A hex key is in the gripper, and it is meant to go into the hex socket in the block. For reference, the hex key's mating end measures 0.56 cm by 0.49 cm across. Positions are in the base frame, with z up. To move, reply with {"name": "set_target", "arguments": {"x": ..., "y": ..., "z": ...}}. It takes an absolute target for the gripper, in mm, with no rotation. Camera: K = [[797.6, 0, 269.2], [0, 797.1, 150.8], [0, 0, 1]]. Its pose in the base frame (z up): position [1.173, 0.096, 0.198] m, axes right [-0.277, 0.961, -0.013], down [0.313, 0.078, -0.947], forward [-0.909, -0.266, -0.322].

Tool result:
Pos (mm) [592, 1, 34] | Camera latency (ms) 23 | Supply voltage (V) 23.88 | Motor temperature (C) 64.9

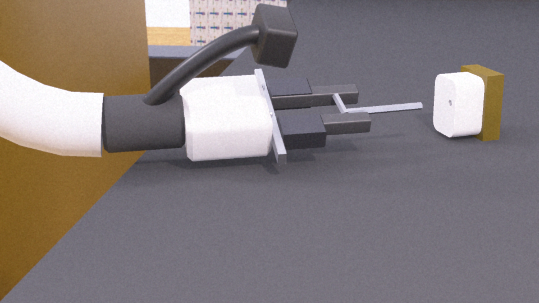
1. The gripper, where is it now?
[592, 1, 34]
